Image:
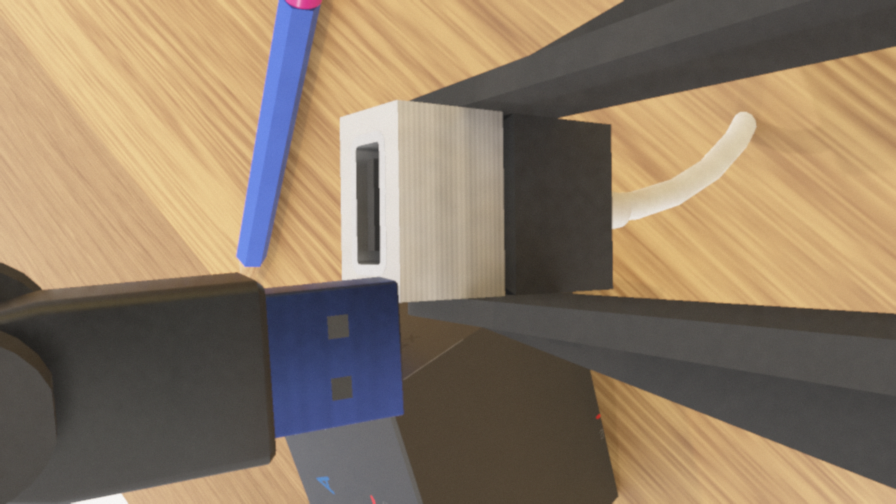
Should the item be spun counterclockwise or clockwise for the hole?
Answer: Counterclockwise
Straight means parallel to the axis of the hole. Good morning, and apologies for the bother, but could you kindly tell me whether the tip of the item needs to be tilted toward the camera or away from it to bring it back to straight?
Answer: Away
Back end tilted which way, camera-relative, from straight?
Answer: Away from the camera.
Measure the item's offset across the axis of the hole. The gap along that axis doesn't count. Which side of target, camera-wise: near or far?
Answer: Near.
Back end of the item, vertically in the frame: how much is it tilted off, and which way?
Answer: 4°, down
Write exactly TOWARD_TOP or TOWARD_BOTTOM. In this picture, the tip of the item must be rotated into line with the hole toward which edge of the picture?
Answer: TOWARD_BOTTOM
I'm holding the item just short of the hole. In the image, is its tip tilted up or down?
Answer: Up
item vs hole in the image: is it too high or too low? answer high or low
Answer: low
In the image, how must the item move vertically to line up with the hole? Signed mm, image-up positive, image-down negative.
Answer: +13.5 mm
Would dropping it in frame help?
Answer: No
